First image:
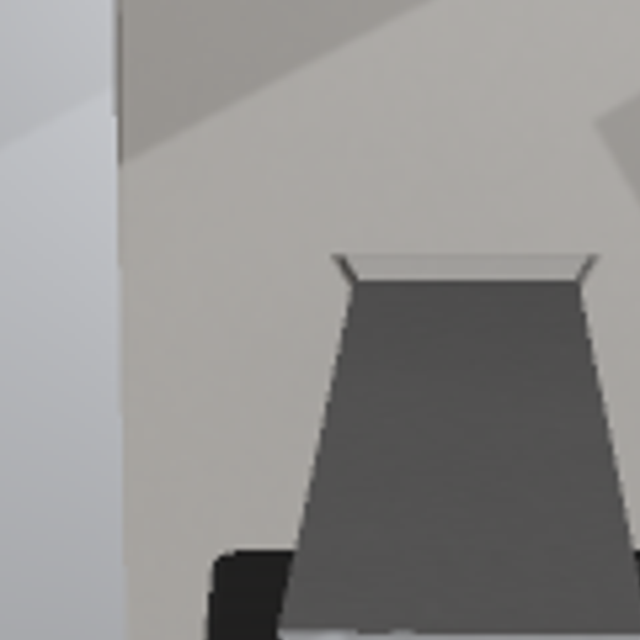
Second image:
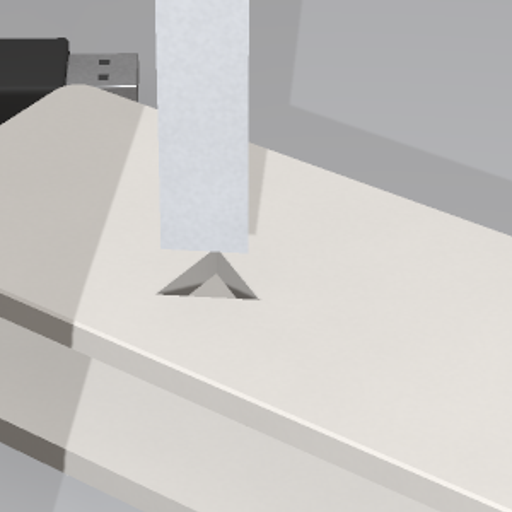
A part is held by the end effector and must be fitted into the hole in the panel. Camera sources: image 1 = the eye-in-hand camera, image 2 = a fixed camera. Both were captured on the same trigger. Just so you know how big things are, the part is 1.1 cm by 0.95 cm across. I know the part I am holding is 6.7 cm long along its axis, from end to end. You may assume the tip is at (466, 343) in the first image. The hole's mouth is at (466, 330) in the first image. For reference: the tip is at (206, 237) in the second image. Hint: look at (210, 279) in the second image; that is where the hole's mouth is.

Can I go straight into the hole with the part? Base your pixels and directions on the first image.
Yes. It's lined up and straight, so push it straight in.
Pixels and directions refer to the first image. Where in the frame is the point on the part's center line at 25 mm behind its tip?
(465, 447)
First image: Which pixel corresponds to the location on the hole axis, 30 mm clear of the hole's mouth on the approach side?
(466, 451)
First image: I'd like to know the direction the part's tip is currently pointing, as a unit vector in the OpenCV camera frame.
[0.00, -0.17, 0.98]
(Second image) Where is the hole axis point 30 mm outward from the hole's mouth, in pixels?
(208, 74)
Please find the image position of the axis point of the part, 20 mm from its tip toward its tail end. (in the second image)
(205, 100)
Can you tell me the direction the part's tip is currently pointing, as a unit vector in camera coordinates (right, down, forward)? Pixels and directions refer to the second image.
[0.03, 0.82, 0.57]
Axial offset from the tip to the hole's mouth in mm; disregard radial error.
6.3 mm
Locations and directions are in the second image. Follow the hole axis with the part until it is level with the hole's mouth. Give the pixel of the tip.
(207, 278)
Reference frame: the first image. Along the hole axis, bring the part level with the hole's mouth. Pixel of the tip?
(466, 322)
